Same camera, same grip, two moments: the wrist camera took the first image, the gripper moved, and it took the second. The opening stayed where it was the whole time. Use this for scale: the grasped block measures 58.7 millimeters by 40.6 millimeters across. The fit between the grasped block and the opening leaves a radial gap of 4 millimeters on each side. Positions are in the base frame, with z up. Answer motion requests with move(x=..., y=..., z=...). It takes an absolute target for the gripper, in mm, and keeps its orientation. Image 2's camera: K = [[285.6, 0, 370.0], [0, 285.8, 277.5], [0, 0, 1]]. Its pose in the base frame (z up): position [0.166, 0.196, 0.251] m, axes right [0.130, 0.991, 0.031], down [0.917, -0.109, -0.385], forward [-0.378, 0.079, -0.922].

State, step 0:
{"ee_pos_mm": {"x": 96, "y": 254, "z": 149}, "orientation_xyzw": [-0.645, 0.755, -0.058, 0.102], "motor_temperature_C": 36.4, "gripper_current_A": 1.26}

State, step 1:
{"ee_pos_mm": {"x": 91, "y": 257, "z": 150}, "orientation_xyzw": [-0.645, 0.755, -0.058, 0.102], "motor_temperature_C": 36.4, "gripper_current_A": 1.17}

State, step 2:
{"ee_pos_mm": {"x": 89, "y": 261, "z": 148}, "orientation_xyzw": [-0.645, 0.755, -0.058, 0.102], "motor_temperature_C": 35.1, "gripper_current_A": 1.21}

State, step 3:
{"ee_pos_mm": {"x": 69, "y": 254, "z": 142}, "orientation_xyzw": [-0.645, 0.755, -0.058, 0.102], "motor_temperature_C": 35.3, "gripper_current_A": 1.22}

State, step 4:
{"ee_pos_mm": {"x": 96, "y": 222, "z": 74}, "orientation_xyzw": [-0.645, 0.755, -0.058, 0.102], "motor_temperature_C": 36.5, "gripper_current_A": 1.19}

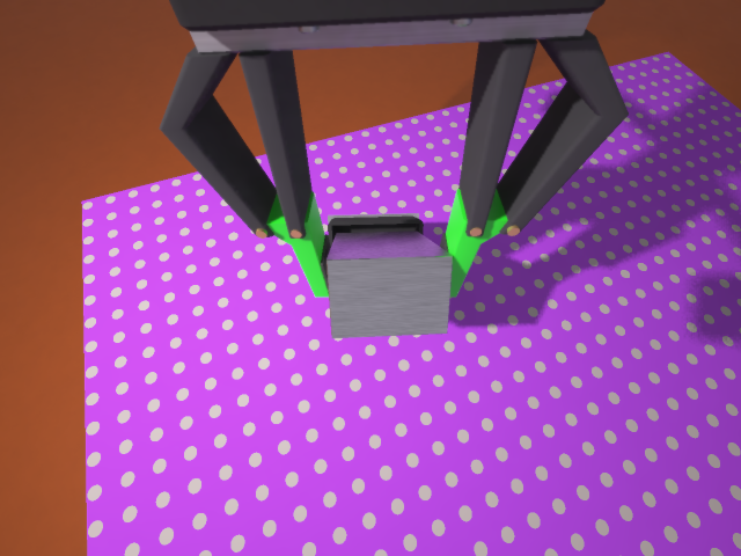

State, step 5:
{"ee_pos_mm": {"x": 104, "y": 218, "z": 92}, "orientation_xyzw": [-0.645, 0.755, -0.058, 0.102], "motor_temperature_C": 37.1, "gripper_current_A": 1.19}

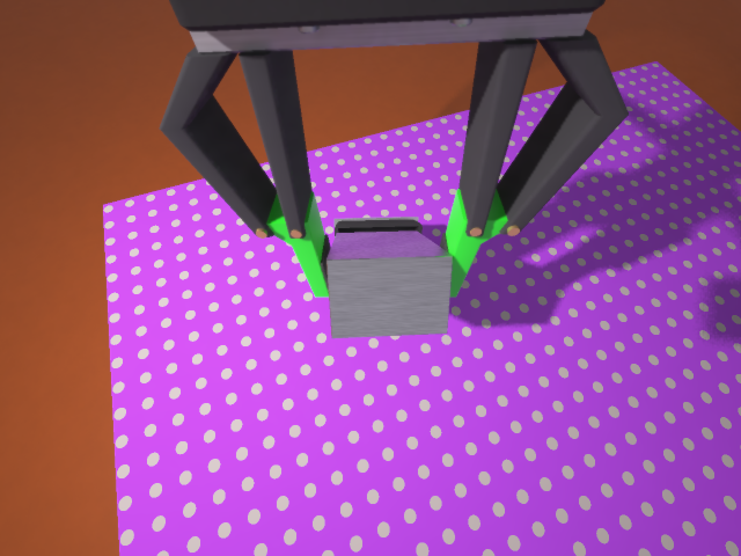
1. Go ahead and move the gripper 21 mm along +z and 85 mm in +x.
move(x=189, y=218, z=113)
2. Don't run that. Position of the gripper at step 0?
{"x": 96, "y": 254, "z": 149}
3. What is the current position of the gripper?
{"x": 104, "y": 218, "z": 92}
